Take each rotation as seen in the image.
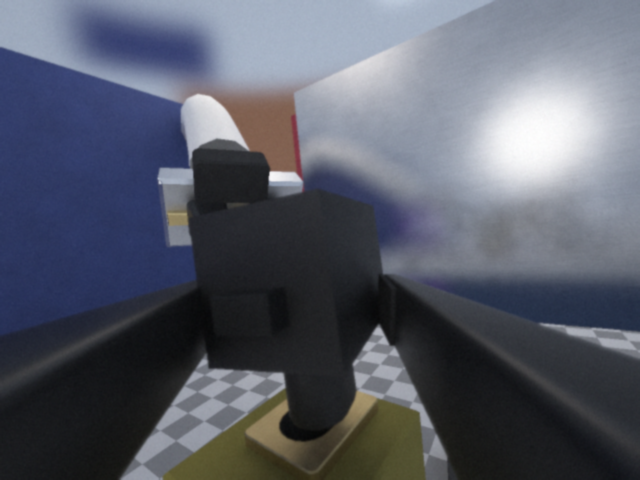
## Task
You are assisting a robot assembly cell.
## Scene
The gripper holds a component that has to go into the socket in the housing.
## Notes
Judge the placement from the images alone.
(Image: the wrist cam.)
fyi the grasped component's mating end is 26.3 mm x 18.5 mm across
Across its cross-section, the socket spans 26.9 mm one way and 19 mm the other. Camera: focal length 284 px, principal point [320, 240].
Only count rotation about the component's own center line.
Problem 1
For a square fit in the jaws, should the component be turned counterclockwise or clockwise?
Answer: Counterclockwise
